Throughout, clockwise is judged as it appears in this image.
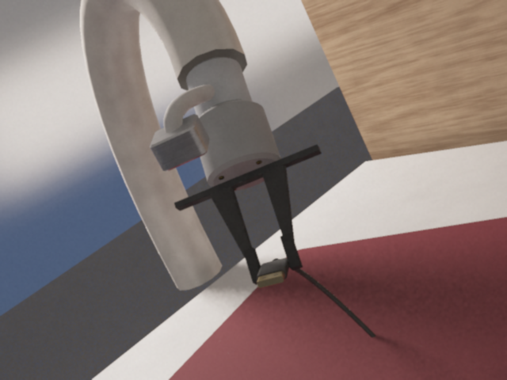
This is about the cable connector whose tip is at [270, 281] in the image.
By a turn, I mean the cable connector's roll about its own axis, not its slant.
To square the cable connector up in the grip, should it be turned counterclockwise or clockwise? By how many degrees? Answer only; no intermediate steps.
7 degrees counterclockwise
